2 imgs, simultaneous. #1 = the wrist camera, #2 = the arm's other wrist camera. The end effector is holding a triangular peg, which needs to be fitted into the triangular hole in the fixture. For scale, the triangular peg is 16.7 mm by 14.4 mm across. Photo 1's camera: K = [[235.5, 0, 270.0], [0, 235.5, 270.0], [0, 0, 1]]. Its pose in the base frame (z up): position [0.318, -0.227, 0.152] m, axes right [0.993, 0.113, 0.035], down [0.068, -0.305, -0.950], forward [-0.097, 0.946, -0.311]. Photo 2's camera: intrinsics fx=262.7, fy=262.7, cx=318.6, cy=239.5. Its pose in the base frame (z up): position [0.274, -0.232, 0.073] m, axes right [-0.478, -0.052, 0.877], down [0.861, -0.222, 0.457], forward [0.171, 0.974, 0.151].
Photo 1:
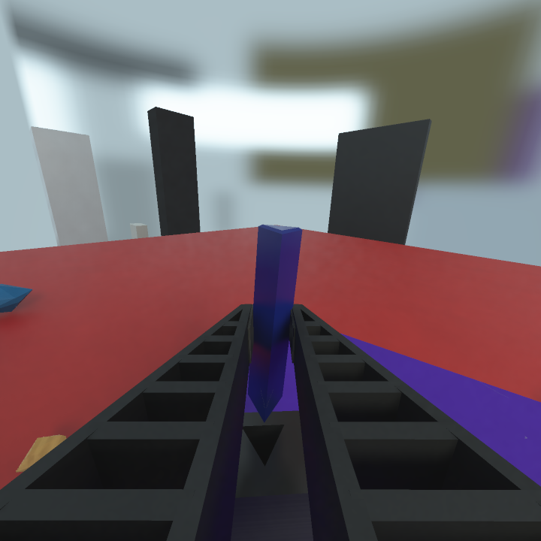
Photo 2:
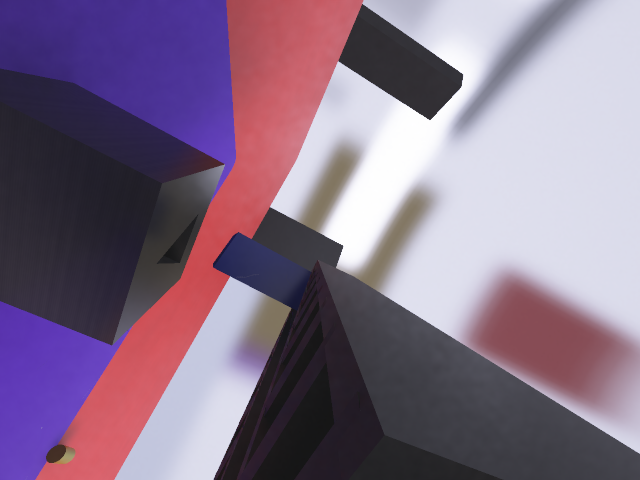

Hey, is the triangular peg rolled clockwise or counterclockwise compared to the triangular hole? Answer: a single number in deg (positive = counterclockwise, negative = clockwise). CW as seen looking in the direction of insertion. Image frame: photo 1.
-4
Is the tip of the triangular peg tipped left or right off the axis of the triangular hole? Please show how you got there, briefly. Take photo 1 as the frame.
Tip at (264, 405)
50 mm back along its center line: (273, 307)
If it were straight, that would be at (268, 307)
The difference has a component of 5.6 px right
At about 2.53 px/mm, that's 5.6 / 2.53 = 2.2 mm
Its rear end leans asin(2.2 / 50) = 3° that way, so its tip points left
=> Left
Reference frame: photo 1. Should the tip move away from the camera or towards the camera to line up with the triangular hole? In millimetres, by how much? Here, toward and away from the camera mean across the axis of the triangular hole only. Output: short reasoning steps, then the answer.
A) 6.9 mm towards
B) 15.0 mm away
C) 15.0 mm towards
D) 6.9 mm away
Photo 1: tip at (264, 405), triangular hole at (263, 437)
Photo 2: tip at (221, 254), triangular hole at (179, 246)
Let g be the gap along the axis, d the offset away from photo 1's camera, and s the offset to the right in photo 1
s ≈ 0.0 mm
In photo 1 it looks 12.2 mm out along the axis: 0.59 g + 0.8 d = 12.2
In photo 2 it looks 12.5 mm out along the axis: 0.96 g + 0.23 d + 0.13 s = 12.5
Solving: g = 11.4 mm, d = 6.9 mm
=> A
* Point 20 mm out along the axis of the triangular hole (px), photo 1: (264, 403)
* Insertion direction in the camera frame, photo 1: [-0.03, 0.95, 0.31]
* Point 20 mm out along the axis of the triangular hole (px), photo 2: (238, 274)
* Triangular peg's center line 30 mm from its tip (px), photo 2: (297, 294)
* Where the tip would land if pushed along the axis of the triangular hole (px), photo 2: (189, 239)
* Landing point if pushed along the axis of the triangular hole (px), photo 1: (264, 423)
